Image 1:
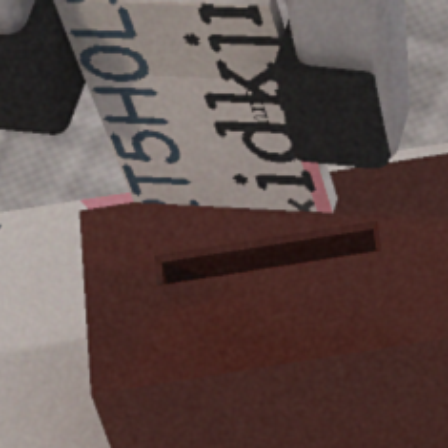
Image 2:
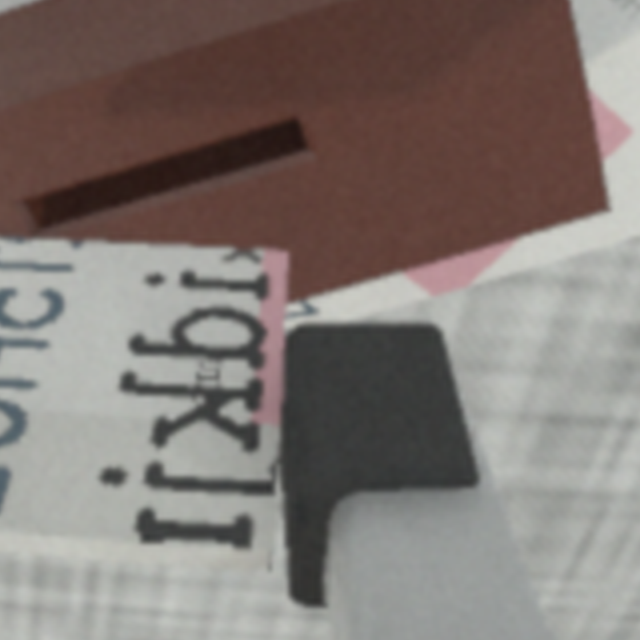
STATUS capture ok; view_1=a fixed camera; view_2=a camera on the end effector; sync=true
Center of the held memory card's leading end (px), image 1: (235, 201)
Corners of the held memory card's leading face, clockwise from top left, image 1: (139, 189), (337, 200), (333, 213), (134, 203)
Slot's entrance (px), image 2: (164, 179)
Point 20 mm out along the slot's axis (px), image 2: (157, 322)
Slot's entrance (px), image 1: (267, 253)
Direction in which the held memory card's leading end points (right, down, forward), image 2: [0.09, -0.49, 0.87]
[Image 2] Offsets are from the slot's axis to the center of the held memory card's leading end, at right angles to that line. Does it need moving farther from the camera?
No.
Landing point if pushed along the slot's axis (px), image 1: (249, 256)
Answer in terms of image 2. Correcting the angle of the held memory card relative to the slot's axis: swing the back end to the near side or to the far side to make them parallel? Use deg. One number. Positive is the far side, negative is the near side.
+2
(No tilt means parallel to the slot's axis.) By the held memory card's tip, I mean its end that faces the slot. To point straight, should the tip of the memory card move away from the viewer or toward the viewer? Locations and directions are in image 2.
toward
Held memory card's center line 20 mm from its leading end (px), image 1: (191, 77)
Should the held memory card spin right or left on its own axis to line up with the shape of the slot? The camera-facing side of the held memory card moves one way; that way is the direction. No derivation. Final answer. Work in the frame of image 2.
Left
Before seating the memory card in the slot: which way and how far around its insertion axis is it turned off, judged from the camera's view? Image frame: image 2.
clockwise 19°
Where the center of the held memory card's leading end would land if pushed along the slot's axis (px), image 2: (140, 187)
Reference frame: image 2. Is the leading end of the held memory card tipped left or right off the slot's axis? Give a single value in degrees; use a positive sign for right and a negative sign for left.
+5
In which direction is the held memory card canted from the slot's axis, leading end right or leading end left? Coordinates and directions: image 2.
Right
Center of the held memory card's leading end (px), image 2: (135, 254)
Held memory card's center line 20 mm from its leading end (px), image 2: (96, 416)
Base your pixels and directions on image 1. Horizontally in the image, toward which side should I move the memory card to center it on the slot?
The right.
